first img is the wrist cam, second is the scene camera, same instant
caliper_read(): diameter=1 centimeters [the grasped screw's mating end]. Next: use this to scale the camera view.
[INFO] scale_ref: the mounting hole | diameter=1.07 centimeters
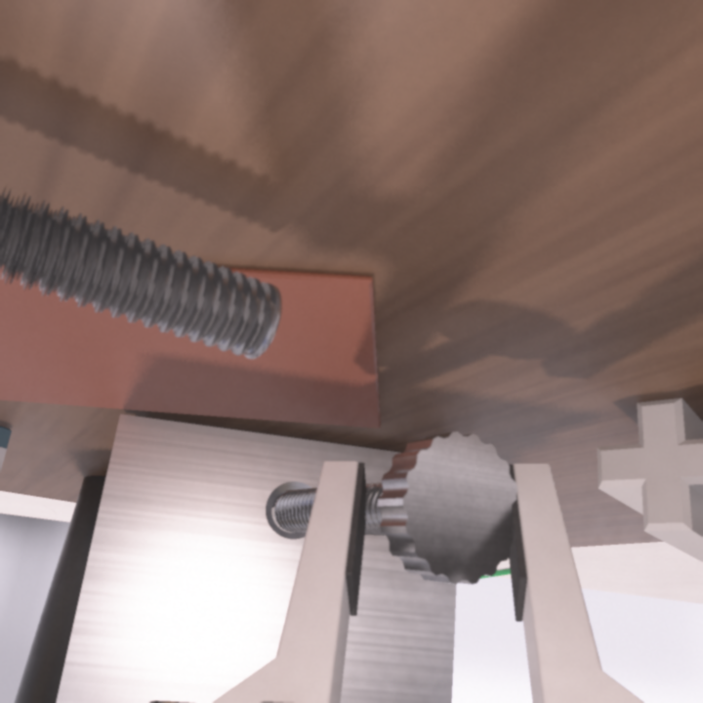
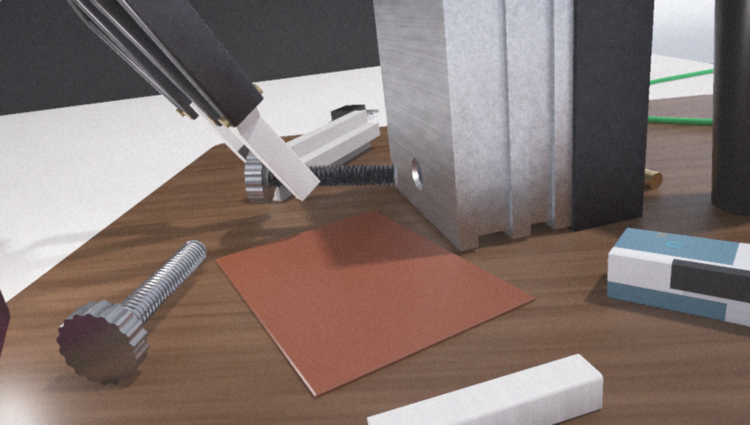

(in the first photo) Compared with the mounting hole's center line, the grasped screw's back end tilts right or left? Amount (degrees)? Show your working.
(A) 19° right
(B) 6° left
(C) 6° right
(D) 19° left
Tip at [292, 511]
50 mm back along its center line: [415, 507]
If it were straight, that would be at [326, 471]
The difference has a component of 93.0 px right
At about 5.64 px/mm, that's 93.0 / 5.64 = 16.5 mm
Its back end leans asin(16.5 / 50) = 19° that way, so its tip points left
=> A
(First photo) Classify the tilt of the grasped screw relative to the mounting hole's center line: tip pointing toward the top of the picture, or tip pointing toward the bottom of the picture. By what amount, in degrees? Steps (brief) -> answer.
Tip at [292, 511]
50 mm back along its center line: [415, 507]
If it were straight, that would be at [326, 471]
The difference has a component of 30.6 px toward the bottom of the picture
At about 5.8 px/mm, that's 30.6 / 5.8 = 5.3 mm
Its back end leans asin(5.3 / 50) = 6° that way, so its tip points toward the top of the picture
=> up, 6°
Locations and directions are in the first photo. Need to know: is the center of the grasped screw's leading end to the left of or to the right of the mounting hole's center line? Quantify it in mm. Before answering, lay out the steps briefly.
Tip at [292, 511], mounting hole at [294, 510]
Gap along the axis ≈ 9.5 mm
Pushed straight in, it lands at [288, 516]
Its miss has a component of 5.8 px left
Scale that way ≈ 4.03 px/mm
Offset = 5.8 / 4.03 = 1.4 mm
=> left, 1.4 mm
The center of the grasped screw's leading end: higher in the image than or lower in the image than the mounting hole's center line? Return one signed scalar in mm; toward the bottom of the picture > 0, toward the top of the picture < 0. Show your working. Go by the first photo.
Tip at [292, 511], mounting hole at [294, 510]
Gap along the axis ≈ 9.5 mm
Pushed straight in, it lands at [288, 516]
Its miss has a component of 6.5 px toward the bottom of the picture
Scale that way ≈ 4.1 px/mm
Offset = 6.5 / 4.1 = 1.6 mm
=> +1.6
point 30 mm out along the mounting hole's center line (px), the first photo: [310, 490]
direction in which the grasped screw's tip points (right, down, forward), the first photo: [-0.52, 0.20, 0.83]
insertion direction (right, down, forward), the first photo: [-0.21, 0.34, 0.92]
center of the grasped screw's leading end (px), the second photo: [396, 174]
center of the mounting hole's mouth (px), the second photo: [417, 173]
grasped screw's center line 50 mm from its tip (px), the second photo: [283, 176]
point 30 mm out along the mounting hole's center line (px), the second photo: [350, 186]
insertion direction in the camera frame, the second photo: [0.96, -0.20, 0.20]
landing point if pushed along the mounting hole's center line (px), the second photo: [417, 170]
